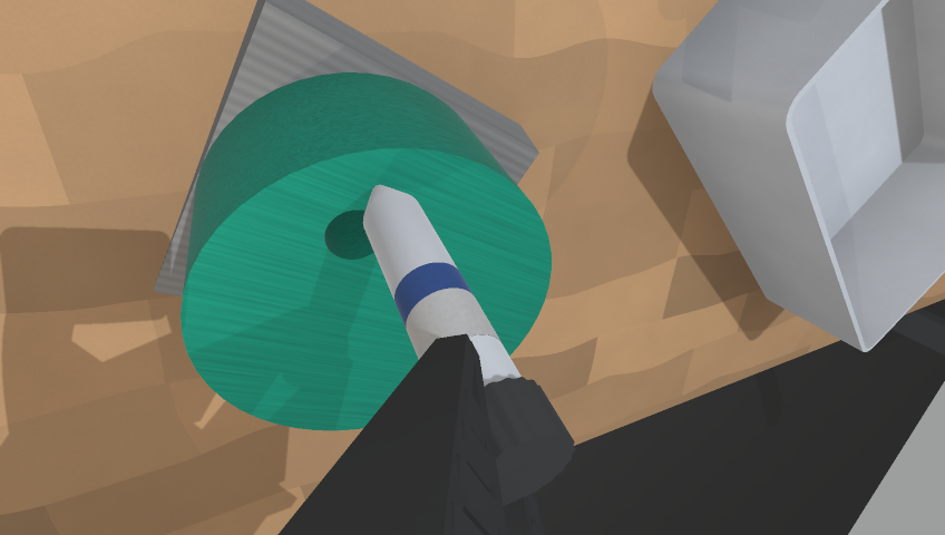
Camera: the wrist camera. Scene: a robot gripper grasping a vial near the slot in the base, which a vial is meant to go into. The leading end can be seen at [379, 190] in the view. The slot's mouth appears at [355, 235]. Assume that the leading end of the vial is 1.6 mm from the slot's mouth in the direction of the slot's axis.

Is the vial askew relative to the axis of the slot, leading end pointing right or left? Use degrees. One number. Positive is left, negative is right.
2.5
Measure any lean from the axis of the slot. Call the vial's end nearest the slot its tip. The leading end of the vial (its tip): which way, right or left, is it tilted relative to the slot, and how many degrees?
Left, 2.5°
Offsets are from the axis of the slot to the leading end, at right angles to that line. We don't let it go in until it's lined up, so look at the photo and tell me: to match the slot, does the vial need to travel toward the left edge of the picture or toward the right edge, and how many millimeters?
Toward the left edge, 7.7 mm
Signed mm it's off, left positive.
-7.7 mm
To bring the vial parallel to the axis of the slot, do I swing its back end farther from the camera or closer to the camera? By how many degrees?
1.8 deg closer
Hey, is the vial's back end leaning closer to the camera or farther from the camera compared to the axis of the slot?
farther
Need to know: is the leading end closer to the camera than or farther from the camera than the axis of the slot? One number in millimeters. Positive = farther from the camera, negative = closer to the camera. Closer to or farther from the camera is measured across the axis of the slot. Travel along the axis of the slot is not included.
-9.8
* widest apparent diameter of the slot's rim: 61 px
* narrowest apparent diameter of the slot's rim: 49 px
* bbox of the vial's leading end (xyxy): [372, 184, 385, 196]
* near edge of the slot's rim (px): [346, 211]
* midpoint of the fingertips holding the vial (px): [479, 385]
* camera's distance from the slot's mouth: 11.2 cm
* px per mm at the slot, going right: 4.7
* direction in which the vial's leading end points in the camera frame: [-0.38, -0.61, 0.69]
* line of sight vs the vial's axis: 33.5 deg
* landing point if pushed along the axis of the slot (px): [377, 186]
